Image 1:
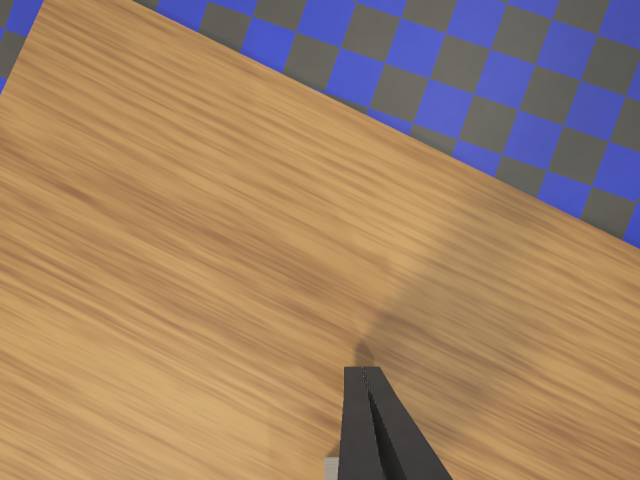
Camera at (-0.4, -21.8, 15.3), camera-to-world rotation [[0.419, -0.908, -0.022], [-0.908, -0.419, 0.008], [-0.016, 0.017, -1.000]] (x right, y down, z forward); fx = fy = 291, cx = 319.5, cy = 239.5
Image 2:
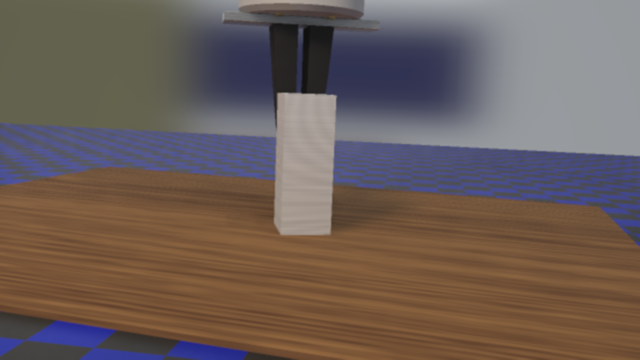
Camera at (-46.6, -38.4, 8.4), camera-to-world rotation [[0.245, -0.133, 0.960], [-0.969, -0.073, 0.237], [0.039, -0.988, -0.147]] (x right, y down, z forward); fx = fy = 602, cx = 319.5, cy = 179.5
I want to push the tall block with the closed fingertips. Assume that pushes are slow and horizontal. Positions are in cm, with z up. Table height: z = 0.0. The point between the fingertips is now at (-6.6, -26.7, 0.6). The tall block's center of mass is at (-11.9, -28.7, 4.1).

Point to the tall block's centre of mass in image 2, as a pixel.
(303, 162)
